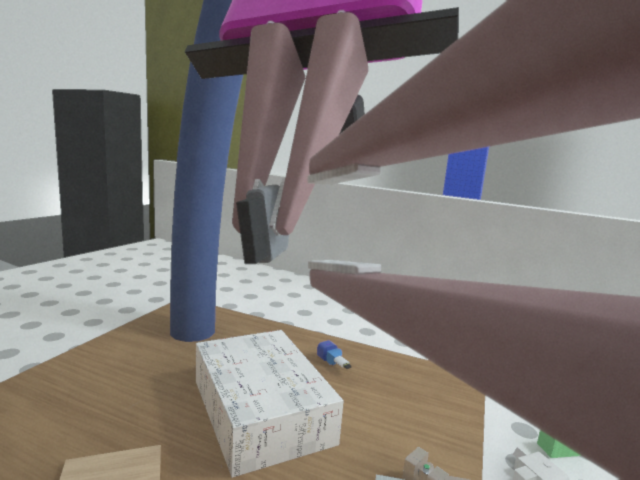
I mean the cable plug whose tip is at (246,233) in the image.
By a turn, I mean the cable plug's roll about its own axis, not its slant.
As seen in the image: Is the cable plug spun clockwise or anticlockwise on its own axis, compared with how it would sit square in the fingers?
anticlockwise
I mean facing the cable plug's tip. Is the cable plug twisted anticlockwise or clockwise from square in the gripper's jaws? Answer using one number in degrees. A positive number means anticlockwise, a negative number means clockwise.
4
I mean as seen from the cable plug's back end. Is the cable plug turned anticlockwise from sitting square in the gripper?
no
